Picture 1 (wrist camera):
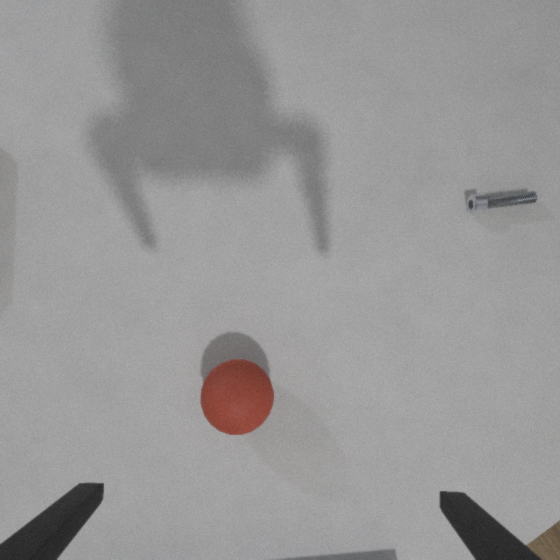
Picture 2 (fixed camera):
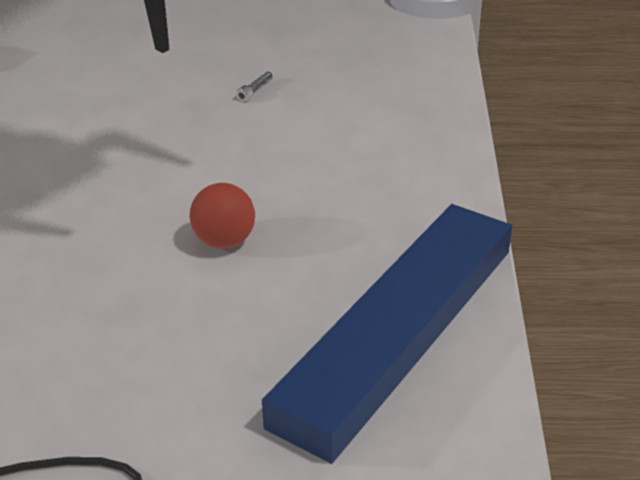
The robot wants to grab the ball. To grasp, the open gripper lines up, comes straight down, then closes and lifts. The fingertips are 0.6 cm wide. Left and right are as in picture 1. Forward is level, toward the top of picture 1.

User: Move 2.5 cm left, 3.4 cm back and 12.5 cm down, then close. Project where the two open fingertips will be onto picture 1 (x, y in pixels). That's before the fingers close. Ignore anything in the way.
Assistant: (150, 443) and (312, 447)

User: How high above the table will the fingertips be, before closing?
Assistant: 2.5 cm

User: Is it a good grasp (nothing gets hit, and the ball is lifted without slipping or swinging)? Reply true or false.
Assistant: false

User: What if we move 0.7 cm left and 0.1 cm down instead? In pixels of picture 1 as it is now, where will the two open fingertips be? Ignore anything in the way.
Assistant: (81, 488) and (414, 496)

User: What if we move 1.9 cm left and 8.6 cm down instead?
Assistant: (138, 404) and (331, 409)

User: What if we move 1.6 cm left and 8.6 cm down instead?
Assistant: (145, 404) and (339, 409)

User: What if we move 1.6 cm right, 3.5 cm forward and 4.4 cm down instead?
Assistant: (193, 344) and (435, 350)

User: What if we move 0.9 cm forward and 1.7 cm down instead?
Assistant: (125, 438) and (419, 445)

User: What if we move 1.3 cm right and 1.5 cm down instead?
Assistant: (163, 467) and (460, 475)

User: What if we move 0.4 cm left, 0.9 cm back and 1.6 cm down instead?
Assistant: (112, 493) and (407, 500)

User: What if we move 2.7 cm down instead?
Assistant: (136, 452) and (408, 459)
